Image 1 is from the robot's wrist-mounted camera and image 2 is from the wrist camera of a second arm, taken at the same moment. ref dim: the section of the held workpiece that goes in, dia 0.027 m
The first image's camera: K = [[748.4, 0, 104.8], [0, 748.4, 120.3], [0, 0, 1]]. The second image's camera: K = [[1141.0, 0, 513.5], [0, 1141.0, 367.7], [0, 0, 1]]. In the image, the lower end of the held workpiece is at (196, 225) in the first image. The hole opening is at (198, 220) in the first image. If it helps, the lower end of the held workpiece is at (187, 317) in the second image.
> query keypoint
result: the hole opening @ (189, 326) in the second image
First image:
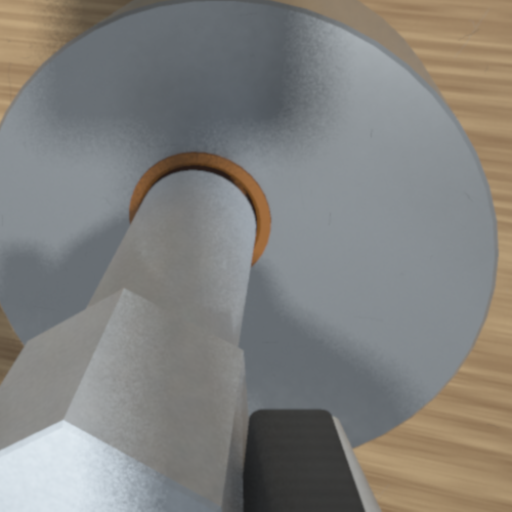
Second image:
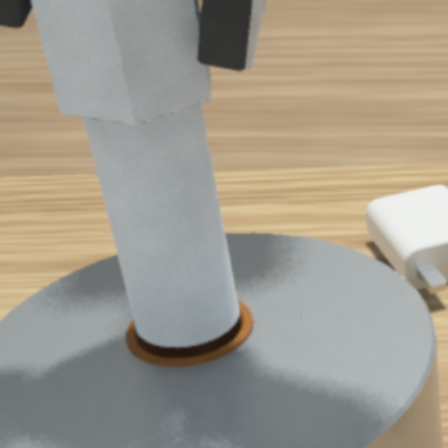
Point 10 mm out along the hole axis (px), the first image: (191, 238)
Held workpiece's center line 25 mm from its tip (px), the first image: (179, 277)
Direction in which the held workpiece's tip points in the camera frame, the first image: [0.25, -0.29, 0.92]
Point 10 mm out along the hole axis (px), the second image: (182, 295)
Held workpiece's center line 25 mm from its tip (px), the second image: (170, 236)
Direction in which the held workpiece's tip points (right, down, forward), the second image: [0.01, 0.80, 0.60]
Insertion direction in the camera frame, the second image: [0.01, 0.80, 0.60]
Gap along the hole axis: 3 mm
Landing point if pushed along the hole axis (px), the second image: (189, 326)
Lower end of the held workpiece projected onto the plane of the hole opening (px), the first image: (198, 220)
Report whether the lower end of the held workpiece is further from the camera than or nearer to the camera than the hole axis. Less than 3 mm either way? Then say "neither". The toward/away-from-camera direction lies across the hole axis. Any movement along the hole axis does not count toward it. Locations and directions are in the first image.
neither
